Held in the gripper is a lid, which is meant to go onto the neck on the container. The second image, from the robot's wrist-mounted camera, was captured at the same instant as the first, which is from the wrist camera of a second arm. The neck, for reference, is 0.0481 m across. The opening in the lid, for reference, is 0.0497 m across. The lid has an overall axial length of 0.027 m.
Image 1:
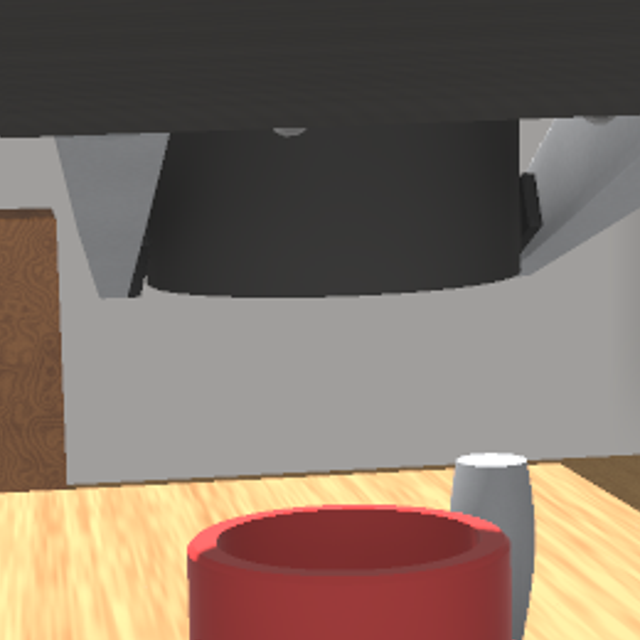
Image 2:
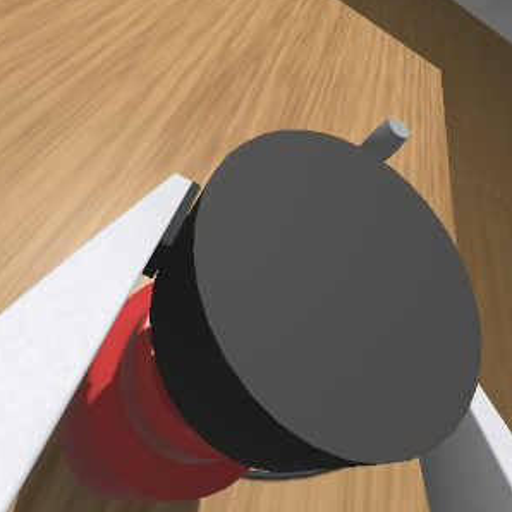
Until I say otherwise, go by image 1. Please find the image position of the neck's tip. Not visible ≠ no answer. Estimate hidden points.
[348, 537]

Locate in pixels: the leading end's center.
[333, 276]

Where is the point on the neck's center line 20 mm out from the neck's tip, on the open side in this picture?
[345, 403]

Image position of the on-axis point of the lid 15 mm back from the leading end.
[330, 172]

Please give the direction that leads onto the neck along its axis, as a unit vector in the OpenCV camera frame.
[0.02, 0.99, 0.13]

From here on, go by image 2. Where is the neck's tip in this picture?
[224, 350]

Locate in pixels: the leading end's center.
[282, 308]

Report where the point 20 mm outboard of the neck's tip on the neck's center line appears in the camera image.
[254, 330]

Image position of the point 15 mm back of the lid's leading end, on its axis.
[319, 282]

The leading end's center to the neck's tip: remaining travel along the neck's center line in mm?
38.9 mm

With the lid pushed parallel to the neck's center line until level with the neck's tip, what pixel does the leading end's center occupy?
[216, 354]

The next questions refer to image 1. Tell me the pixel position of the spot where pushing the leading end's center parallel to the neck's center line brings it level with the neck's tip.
[338, 540]

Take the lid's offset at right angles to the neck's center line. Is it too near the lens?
Yes

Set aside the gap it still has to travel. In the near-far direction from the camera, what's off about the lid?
It's too near the camera.

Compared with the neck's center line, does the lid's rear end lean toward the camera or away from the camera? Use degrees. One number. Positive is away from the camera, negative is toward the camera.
-1.0

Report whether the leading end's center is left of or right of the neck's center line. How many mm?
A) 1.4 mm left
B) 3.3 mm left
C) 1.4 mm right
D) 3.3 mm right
A

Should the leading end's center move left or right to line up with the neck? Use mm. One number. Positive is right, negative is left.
1.4
